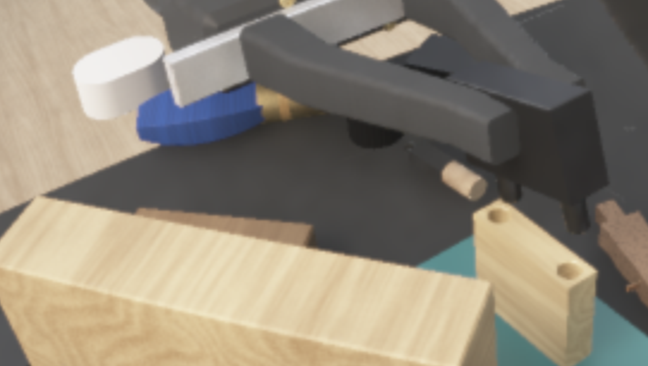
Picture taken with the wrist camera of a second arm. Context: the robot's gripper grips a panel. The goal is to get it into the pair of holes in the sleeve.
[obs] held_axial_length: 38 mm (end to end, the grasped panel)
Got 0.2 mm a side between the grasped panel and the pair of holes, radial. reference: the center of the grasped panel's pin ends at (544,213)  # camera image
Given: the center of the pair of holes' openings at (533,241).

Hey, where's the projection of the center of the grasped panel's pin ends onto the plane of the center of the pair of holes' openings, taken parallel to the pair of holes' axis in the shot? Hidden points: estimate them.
(543,241)
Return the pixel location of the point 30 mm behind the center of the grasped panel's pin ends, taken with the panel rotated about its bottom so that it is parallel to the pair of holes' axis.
(545,120)
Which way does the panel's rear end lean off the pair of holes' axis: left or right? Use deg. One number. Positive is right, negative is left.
-12
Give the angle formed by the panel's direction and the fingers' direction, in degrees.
80 degrees
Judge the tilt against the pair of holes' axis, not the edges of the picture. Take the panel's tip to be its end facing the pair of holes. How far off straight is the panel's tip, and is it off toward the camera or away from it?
12°, toward the camera
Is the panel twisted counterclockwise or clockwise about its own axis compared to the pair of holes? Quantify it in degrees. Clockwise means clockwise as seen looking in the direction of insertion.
Clockwise, 2 degrees
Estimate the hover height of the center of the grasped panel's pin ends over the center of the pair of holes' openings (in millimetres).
9.8 mm
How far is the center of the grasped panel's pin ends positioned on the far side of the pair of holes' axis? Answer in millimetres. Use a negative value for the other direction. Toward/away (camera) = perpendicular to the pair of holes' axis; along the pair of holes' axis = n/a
+0.1
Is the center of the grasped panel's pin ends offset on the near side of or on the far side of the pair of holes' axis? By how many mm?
Far side, 0.1 mm
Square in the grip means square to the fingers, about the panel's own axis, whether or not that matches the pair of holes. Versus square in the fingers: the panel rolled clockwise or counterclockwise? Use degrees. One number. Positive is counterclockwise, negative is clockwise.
0
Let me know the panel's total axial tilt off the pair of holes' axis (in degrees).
17 degrees
